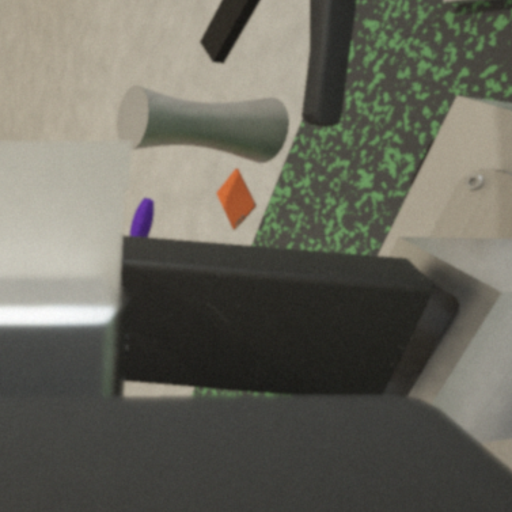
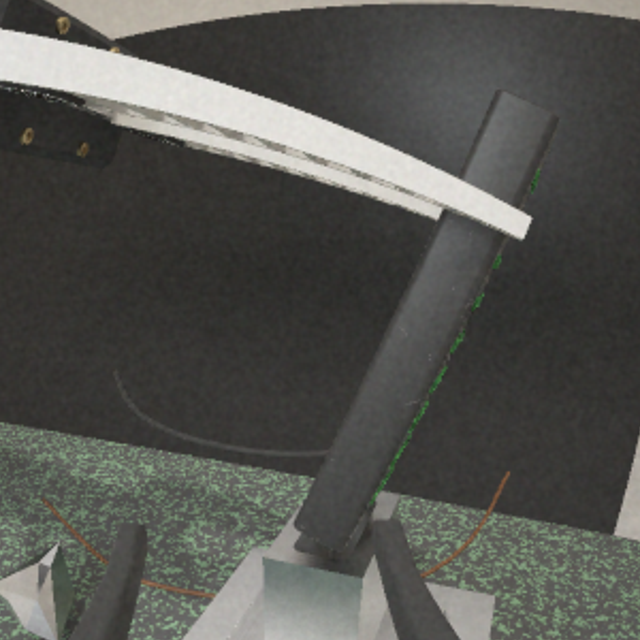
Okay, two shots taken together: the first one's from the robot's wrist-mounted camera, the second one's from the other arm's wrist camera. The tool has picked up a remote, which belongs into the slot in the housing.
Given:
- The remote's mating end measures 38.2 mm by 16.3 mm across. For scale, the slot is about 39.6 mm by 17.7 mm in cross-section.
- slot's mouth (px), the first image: x=398, y=346
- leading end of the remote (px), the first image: x=392, y=332
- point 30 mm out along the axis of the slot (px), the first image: x=314, y=352
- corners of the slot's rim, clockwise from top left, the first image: x=406, y=267, x=464, y=301, x=391, y=423, x=345, y=383
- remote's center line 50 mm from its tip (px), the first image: x=205, y=316
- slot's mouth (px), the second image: x=337, y=523
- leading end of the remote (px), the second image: x=334, y=515
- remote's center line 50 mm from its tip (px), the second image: x=406, y=373
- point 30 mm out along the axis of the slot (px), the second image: x=341, y=436
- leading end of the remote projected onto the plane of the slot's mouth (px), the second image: x=333, y=531
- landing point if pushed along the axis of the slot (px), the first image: x=407, y=331
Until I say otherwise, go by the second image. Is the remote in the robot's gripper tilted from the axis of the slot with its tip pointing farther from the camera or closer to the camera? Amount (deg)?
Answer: 0.0°
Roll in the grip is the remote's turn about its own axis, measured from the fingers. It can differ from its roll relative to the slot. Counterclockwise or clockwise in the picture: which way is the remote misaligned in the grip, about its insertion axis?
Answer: clockwise
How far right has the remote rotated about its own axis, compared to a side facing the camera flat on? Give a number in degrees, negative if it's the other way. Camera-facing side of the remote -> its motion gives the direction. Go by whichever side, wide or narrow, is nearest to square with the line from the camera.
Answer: -4.3
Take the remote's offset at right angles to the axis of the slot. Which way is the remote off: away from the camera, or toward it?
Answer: toward
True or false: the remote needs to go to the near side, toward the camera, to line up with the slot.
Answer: False
